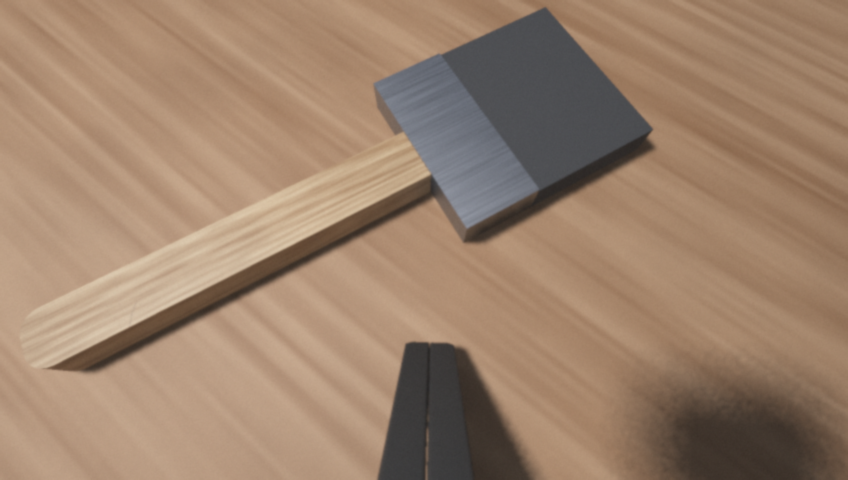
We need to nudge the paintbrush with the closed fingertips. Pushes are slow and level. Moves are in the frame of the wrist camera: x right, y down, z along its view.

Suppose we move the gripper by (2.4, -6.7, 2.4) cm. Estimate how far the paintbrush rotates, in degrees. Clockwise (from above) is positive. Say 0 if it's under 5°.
-17

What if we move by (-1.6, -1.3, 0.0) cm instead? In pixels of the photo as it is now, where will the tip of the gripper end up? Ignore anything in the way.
(375, 303)

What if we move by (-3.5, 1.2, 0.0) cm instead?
(306, 391)
